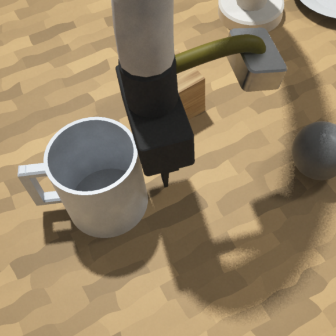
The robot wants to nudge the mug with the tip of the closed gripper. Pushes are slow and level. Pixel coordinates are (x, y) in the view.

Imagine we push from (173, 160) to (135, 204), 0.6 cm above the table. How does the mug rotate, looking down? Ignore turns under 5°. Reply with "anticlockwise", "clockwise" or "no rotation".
clockwise
